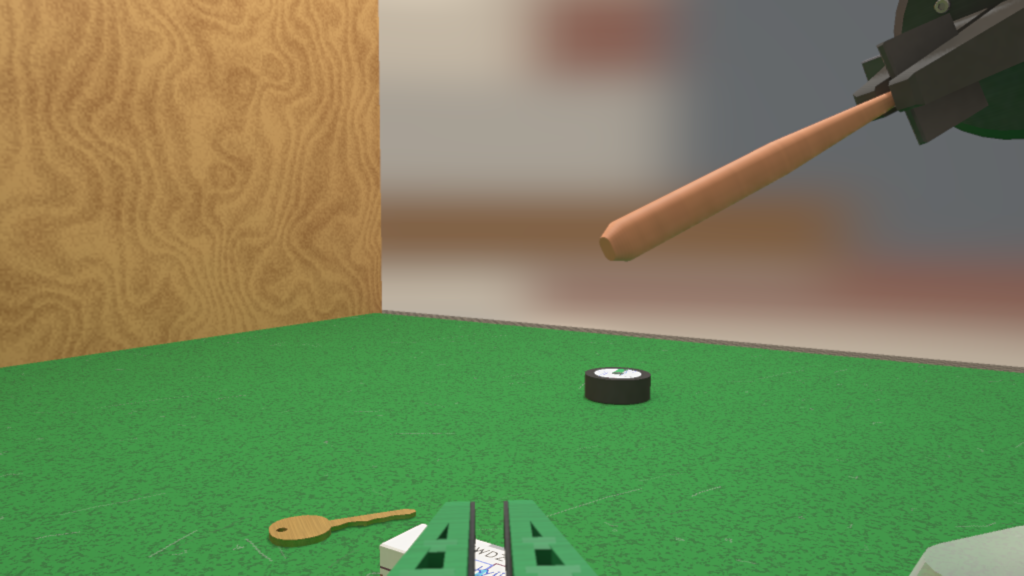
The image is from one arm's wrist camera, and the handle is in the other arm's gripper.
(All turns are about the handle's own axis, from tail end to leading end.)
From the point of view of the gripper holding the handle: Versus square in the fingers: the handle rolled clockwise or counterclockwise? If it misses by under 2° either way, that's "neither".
Clockwise

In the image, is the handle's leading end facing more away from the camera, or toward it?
Toward

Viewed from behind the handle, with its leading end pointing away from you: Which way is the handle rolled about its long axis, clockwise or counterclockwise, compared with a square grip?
Clockwise
